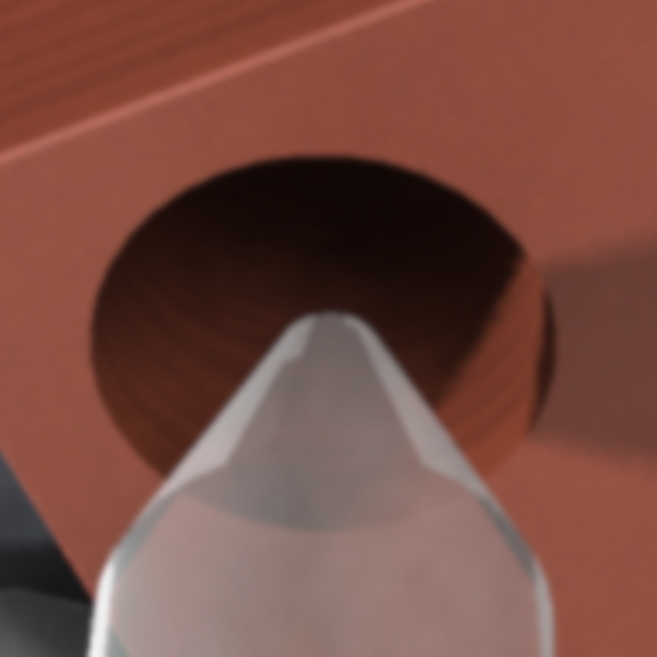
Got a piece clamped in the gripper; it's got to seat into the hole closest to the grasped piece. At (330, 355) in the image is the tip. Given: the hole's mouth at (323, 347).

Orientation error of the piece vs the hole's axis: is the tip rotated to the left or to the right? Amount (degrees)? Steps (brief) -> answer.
Tip at (330, 355)
10 mm back along its center line: (327, 483)
If it were straight, that would be at (326, 484)
The difference has a component of 0.8 px to the right
At about 19.41 px/mm, that's 0.8 / 19.41 = 0.0 mm
Its back end leans asin(0.0 / 10) = 0° that way
Final answer: 0°
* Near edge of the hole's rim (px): (328, 154)
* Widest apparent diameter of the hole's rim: 467 px
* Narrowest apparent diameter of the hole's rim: 374 px
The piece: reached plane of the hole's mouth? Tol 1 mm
Yes
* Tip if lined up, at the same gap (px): (323, 349)
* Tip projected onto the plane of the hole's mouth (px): (330, 353)
